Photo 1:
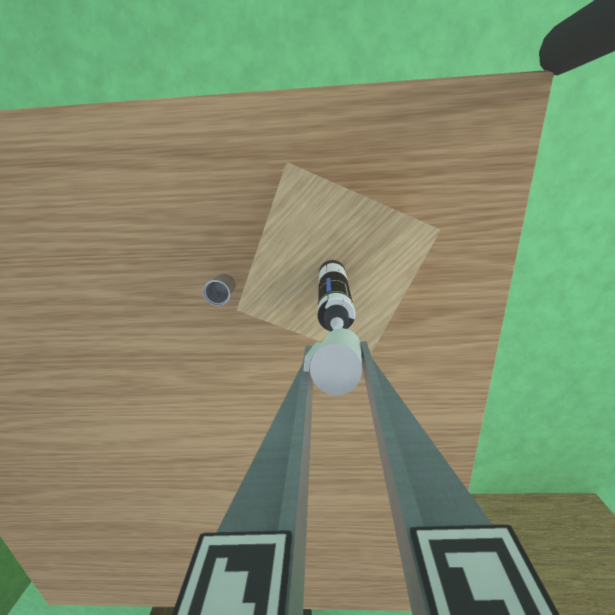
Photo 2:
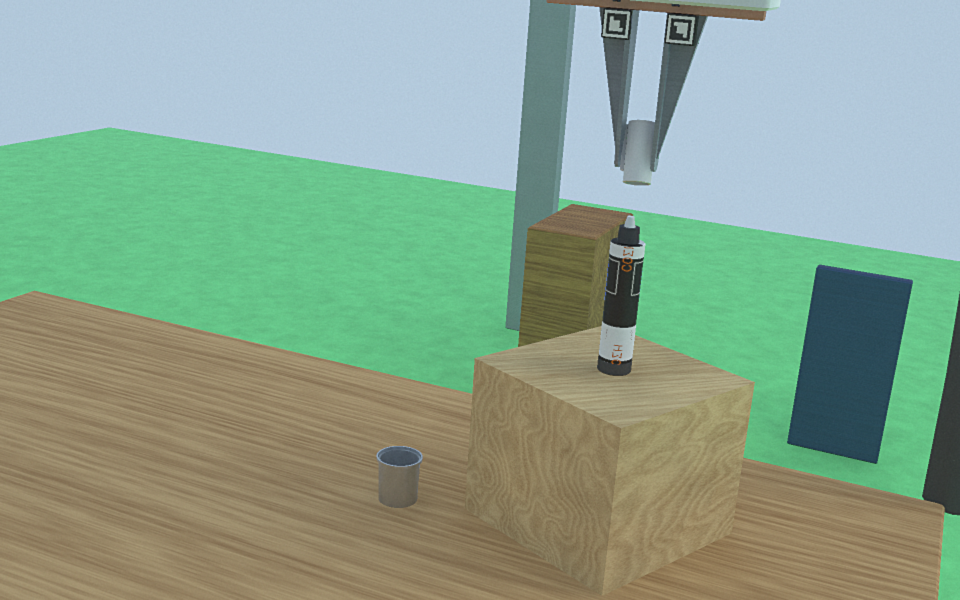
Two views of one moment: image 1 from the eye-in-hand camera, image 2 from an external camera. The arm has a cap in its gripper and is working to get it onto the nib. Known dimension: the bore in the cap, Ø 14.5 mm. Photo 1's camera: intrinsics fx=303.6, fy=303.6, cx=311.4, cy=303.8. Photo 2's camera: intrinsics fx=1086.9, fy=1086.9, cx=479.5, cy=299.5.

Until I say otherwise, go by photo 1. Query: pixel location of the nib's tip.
(337, 328)
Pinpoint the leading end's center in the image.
(341, 347)
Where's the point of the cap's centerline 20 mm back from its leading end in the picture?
(339, 357)
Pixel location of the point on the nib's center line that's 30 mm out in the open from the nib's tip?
(340, 360)
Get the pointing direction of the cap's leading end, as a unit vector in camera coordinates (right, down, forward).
[0.15, -0.06, 0.99]
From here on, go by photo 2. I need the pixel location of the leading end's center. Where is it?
(636, 183)
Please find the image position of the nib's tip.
(630, 216)
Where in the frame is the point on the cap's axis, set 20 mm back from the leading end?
(639, 150)
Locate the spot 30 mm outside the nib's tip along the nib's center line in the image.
(636, 168)
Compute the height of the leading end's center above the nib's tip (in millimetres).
20.7 mm
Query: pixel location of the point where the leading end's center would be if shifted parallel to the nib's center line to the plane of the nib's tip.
(633, 216)
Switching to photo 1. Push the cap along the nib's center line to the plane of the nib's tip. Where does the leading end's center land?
(339, 326)
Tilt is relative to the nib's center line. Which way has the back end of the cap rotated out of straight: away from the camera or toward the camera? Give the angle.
Toward the camera, 20°
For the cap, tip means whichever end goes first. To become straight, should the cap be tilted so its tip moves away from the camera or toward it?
It should be tilted so its tip moves toward the camera.
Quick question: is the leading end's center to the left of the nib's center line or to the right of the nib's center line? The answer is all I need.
Right
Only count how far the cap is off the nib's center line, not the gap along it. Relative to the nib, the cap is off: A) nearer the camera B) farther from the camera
A
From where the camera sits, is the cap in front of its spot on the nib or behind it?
in front
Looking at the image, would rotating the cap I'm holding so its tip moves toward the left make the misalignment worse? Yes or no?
No
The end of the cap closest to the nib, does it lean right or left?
It leans right.
